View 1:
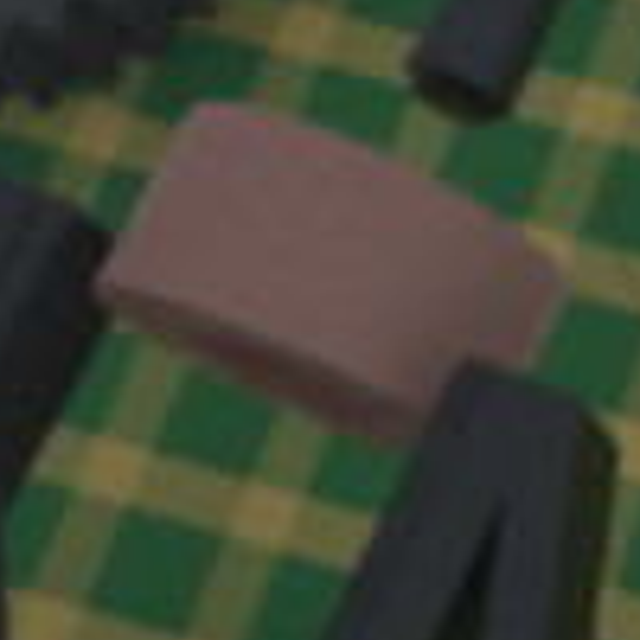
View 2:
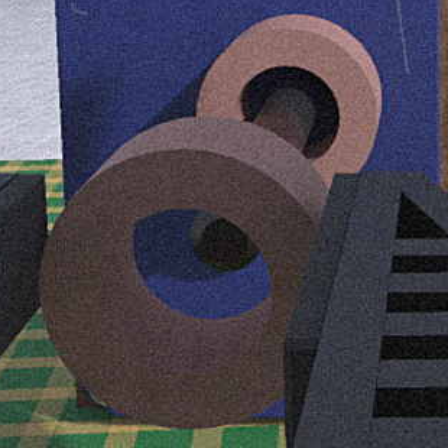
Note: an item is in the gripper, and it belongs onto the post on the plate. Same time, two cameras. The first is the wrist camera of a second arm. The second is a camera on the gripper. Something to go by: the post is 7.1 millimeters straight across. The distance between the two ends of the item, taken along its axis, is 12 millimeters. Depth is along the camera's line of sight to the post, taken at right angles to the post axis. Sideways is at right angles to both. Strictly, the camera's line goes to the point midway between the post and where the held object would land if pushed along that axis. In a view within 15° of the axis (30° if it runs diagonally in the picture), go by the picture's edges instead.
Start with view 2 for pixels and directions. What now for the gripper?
It's lined up and straight, so guide it straight on.
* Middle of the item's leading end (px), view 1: (383, 200)
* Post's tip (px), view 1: (447, 108)
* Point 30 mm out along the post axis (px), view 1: (212, 559)
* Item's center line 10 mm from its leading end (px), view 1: (305, 350)
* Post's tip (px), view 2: (224, 241)
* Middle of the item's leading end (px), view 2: (210, 245)
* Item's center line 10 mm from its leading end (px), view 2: (190, 283)
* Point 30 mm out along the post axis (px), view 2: (160, 368)
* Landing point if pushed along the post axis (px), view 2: (223, 221)
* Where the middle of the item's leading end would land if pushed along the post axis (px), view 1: (438, 95)
